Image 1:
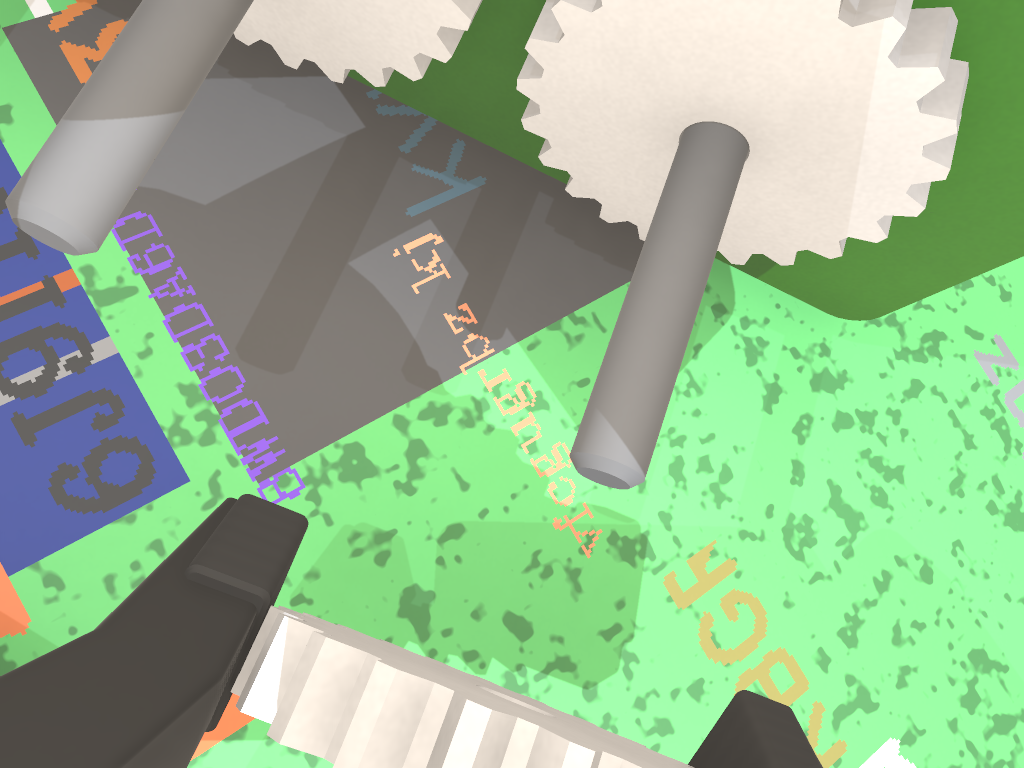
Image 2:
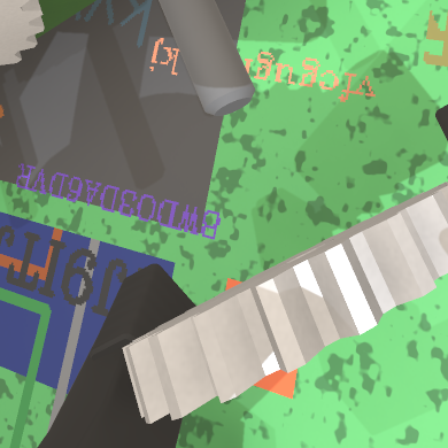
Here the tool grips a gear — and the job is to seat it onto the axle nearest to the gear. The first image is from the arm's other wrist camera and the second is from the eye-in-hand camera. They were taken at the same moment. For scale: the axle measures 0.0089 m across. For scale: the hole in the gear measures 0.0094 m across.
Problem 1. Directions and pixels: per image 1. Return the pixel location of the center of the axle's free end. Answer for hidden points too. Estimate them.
(603,478)
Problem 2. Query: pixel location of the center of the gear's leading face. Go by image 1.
(516,701)
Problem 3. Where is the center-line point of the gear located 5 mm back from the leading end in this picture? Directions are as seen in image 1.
(499,750)
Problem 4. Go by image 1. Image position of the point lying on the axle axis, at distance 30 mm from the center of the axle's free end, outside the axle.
(510,757)
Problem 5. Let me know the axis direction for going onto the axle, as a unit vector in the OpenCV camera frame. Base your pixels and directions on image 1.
[0.35, -0.89, 0.30]
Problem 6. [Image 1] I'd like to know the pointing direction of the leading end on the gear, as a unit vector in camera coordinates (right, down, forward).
[0.35, -0.88, 0.33]
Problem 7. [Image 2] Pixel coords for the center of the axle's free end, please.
(233,107)
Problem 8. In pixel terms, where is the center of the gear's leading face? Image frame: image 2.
(306,253)
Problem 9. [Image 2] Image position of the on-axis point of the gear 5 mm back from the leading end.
(320,285)
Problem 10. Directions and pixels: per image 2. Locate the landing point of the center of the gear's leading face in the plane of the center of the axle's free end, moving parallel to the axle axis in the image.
(242,108)
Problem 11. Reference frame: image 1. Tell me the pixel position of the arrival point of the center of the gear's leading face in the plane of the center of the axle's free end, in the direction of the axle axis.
(590,481)
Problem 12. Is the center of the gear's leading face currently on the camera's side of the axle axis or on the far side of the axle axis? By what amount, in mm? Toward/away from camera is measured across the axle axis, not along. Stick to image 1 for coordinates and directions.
3.6 mm to the far side
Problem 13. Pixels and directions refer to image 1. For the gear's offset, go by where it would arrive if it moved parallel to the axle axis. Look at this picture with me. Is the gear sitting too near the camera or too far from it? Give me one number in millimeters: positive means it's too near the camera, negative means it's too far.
-3.6 mm
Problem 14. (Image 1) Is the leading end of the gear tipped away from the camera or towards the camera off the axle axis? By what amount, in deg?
2 degrees away
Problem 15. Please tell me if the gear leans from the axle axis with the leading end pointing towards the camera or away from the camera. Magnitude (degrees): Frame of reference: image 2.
1 degree away
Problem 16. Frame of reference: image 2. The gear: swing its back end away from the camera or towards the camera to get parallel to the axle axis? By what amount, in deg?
1 degree away
